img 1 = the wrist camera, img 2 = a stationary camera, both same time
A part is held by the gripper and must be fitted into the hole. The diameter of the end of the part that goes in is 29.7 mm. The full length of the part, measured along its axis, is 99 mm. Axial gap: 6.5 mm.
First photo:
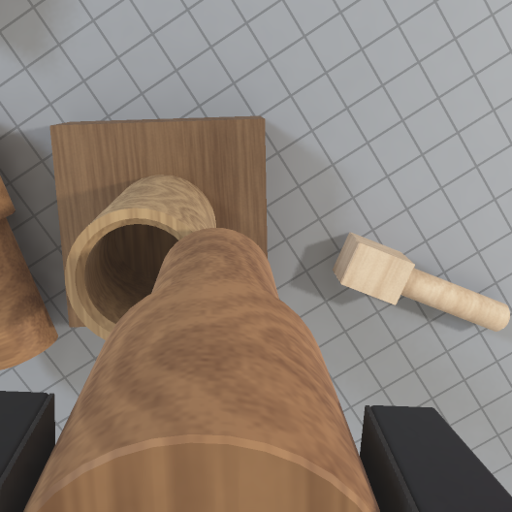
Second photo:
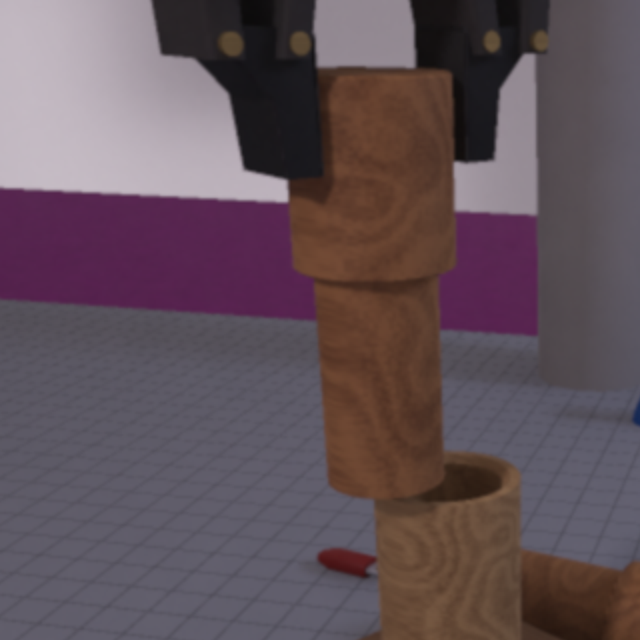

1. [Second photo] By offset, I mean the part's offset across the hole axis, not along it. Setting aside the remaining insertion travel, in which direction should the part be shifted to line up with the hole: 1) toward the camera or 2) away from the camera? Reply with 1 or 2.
2

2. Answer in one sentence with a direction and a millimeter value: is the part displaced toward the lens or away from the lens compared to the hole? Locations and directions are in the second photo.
It is displaced 13.8 mm toward the lens.

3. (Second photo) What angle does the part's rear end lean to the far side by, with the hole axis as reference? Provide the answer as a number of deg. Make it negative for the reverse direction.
0

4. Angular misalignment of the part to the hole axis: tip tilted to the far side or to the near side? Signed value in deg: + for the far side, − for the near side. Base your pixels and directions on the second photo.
0

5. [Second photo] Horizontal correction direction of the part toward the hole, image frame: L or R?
R
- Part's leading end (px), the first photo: (216, 283)
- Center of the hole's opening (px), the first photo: (138, 280)
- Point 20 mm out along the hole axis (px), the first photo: (126, 306)
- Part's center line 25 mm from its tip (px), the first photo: (214, 319)
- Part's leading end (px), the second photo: (386, 476)
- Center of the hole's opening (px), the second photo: (447, 477)
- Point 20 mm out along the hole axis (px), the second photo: (445, 407)
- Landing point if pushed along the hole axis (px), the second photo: (387, 499)
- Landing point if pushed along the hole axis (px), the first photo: (216, 275)
